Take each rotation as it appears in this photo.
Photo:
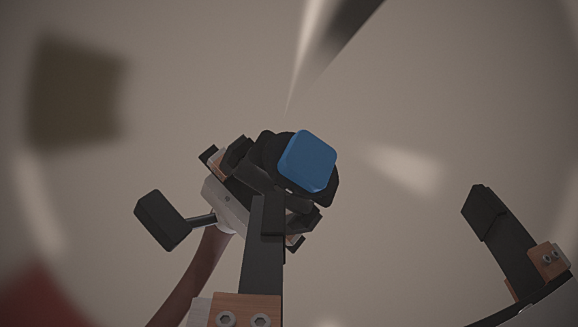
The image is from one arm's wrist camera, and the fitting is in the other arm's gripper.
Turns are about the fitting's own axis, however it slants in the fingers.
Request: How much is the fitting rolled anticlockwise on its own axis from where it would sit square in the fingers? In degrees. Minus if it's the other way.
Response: 15
